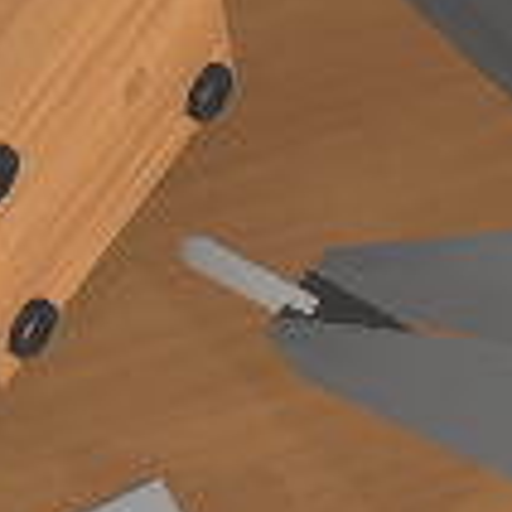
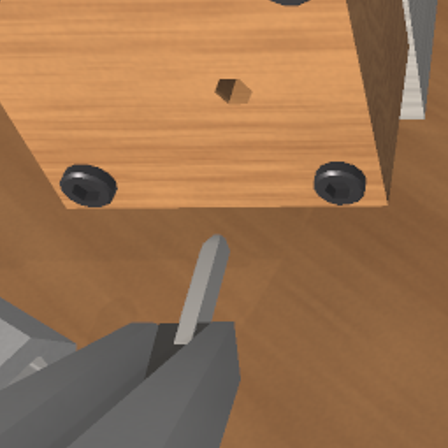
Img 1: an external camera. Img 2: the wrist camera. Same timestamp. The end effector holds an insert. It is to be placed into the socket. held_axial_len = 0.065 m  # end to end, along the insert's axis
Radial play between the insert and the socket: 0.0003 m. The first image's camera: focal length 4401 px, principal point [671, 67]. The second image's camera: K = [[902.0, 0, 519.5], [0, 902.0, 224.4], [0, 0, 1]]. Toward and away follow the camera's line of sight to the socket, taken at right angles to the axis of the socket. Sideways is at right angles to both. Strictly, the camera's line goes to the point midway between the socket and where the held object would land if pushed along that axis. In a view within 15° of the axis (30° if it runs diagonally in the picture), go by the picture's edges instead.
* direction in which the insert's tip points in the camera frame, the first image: [-0.86, -0.44, 0.26]
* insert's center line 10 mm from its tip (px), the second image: [200, 301]
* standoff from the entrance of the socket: 7.4 mm
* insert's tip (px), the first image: [181, 242]
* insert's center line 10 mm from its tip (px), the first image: [259, 284]
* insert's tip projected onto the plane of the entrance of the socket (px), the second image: [230, 196]
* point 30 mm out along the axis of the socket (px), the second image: [169, 298]

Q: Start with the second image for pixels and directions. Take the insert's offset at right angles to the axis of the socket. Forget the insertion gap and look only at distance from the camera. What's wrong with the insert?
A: Too far from the camera.

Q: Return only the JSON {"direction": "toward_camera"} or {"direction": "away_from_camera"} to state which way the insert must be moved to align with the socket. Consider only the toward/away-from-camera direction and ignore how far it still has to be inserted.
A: {"direction": "toward_camera"}
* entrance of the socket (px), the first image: [134, 85]
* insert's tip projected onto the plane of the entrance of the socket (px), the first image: [124, 211]
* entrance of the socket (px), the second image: [233, 91]
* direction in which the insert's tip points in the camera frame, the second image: [0.01, -0.77, 0.64]
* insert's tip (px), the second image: [218, 238]
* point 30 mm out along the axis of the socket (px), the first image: [378, 213]

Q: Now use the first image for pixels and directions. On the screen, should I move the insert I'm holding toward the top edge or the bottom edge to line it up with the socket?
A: top

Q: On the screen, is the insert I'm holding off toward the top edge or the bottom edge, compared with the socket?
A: bottom
